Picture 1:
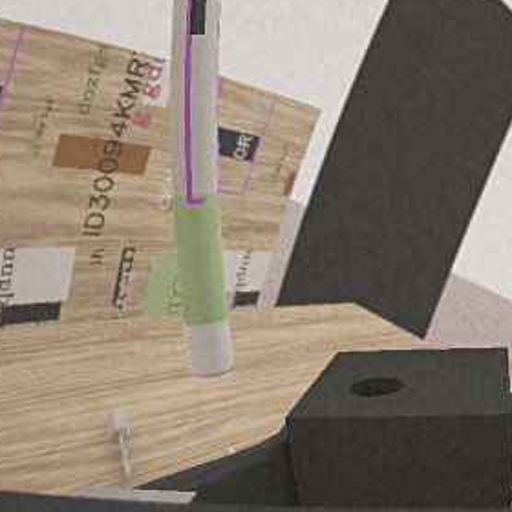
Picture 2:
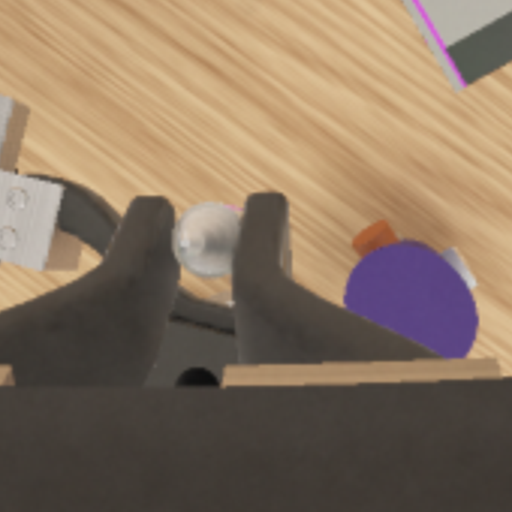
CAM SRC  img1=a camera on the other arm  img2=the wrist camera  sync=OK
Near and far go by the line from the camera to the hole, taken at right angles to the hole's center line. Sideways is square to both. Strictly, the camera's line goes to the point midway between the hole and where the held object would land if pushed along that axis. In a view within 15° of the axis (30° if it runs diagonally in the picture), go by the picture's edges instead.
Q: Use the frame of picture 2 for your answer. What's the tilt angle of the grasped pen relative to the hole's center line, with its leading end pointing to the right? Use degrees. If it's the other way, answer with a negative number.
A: -1
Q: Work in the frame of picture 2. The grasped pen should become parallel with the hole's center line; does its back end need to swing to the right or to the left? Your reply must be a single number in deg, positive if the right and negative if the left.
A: -1
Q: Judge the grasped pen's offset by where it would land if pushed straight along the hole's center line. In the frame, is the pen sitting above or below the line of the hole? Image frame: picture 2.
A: Above
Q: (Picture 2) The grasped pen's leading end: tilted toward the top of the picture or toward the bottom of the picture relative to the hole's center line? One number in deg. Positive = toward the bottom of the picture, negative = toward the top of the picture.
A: -2
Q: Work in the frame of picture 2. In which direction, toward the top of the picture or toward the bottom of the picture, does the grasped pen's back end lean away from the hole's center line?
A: down
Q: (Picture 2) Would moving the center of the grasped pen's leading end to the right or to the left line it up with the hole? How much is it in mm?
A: left, 13.1 mm
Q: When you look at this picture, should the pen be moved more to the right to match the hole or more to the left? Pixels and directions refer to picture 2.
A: left
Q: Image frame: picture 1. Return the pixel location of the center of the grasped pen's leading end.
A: (211, 372)
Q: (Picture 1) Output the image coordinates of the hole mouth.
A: (376, 386)
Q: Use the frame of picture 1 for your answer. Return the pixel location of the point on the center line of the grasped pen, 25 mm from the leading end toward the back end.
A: (198, 232)
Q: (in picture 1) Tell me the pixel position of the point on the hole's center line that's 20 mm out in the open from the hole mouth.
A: (366, 261)
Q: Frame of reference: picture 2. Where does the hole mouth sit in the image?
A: (197, 389)
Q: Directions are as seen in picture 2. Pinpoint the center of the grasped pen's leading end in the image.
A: (265, 234)
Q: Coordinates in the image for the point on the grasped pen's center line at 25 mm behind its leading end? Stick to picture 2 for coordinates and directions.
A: (254, 235)
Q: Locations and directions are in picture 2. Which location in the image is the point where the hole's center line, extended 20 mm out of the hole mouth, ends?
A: (179, 403)
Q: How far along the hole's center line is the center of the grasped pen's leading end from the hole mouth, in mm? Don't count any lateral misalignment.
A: 1.1 mm
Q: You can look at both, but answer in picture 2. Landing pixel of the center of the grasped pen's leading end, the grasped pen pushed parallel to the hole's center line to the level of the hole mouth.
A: (266, 234)
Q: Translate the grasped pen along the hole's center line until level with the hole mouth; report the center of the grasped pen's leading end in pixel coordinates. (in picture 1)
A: (212, 378)
